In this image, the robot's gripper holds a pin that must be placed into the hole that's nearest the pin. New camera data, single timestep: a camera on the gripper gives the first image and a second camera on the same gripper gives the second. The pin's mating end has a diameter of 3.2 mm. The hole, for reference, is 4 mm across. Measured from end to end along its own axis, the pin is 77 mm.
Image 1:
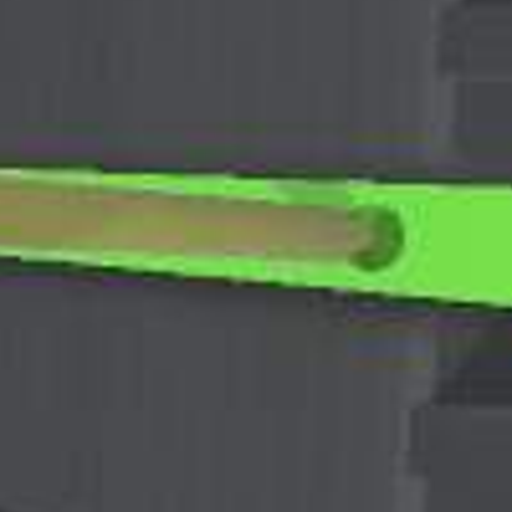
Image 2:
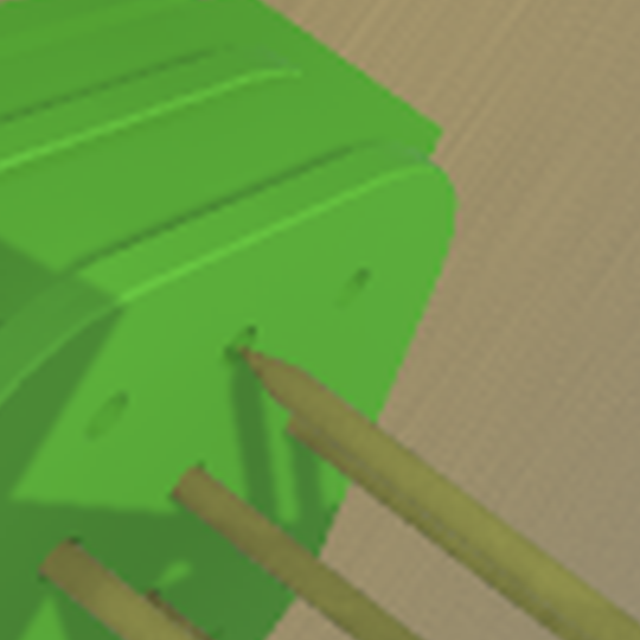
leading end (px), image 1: [370, 237]
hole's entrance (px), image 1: [371, 237]
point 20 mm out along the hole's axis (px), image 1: [207, 226]
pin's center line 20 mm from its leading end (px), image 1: [205, 226]
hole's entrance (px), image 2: [239, 347]
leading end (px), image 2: [240, 348]
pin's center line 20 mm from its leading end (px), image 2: [440, 499]
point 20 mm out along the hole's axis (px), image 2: [439, 498]
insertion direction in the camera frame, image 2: [-0.80, -0.56, 0.20]
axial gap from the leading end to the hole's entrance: 0.2 mm
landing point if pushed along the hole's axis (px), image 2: [239, 347]
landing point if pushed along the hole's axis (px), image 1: [371, 237]
